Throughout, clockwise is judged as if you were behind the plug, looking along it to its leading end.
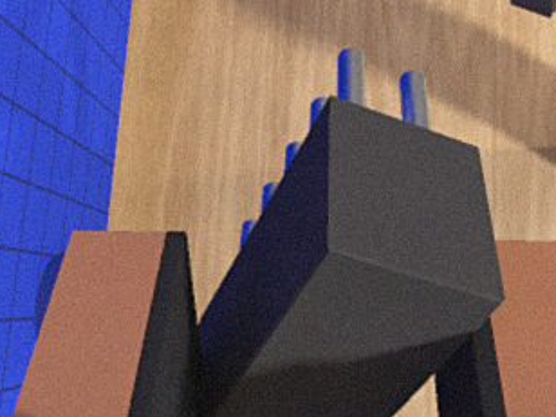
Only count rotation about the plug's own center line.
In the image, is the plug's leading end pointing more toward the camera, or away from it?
Away

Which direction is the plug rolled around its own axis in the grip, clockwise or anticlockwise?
Clockwise
